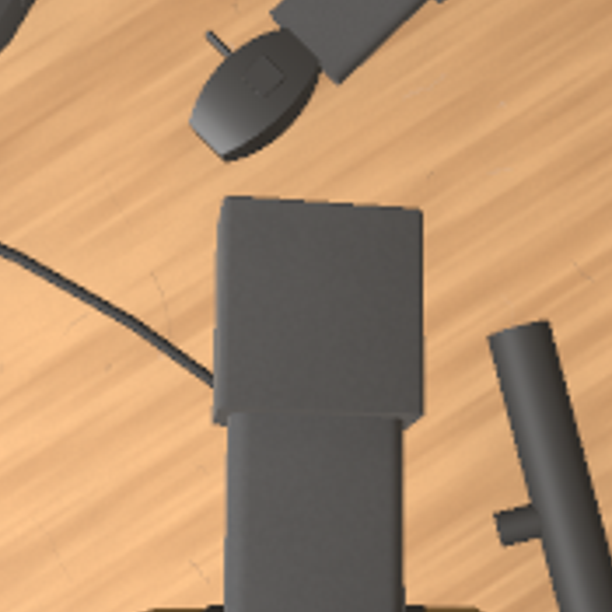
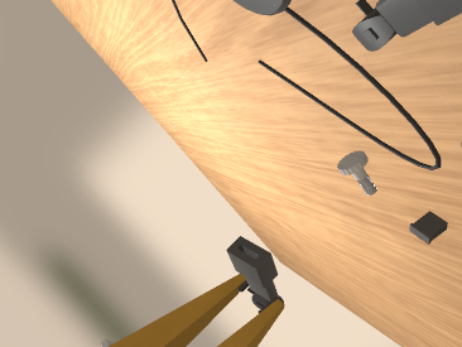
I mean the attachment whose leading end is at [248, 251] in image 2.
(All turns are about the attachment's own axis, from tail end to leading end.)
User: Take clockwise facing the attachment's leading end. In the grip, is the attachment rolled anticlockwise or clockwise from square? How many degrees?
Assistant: anticlockwise, 14°
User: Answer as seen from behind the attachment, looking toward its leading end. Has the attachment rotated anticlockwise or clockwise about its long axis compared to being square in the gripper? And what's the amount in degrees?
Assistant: clockwise, 14°
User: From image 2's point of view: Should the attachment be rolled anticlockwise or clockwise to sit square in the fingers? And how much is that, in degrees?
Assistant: clockwise, 14°
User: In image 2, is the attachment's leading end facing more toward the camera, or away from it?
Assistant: toward
